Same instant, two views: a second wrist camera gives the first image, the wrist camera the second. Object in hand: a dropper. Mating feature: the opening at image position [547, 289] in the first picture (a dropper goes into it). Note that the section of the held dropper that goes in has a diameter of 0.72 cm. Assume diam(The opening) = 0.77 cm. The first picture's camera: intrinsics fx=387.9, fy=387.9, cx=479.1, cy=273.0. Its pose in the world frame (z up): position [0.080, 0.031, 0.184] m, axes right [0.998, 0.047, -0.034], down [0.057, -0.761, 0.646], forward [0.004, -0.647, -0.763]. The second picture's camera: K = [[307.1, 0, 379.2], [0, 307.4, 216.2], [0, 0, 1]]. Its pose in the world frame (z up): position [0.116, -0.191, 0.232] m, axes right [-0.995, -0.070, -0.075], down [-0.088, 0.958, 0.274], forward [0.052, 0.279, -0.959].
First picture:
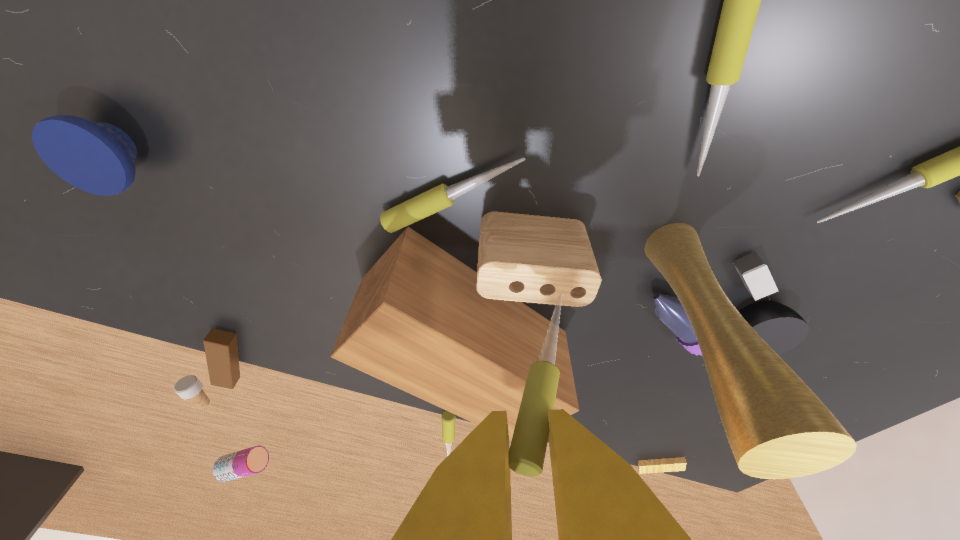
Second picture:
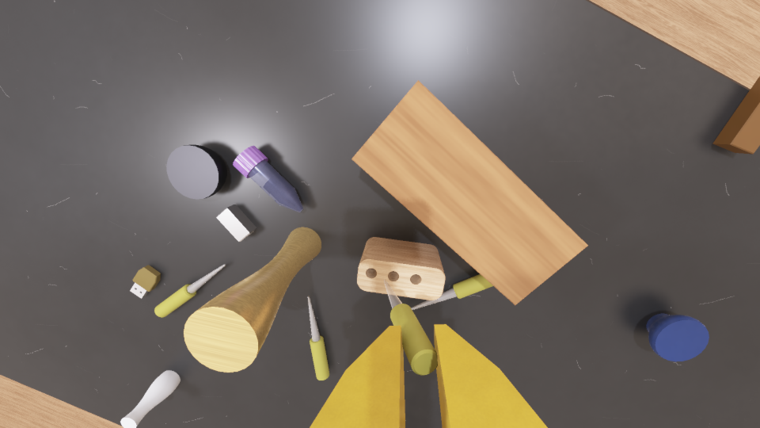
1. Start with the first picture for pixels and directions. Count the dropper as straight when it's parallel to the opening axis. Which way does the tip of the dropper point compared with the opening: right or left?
Right
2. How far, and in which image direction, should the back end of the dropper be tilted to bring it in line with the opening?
16° to the right
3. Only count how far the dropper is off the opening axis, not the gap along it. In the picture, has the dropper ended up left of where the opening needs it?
No
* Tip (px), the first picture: (560, 294)
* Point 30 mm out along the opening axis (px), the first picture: (554, 337)
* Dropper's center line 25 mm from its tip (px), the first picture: (552, 335)
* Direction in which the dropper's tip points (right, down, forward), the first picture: [0.29, -0.66, 0.69]
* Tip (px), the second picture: (384, 280)
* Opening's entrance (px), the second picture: (393, 276)
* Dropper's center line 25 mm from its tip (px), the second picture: (393, 297)
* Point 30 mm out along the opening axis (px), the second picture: (391, 300)
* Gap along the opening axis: 4.1 mm
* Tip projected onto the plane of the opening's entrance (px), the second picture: (384, 277)
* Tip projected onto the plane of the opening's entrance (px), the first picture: (559, 288)
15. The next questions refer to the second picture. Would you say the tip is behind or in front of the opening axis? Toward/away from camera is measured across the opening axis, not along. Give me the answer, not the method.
Behind
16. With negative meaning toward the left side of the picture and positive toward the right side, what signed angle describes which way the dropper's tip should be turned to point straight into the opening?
+15°
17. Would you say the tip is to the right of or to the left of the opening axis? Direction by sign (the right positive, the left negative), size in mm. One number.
-5.7
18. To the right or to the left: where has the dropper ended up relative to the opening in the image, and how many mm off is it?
To the left, 5.7 mm
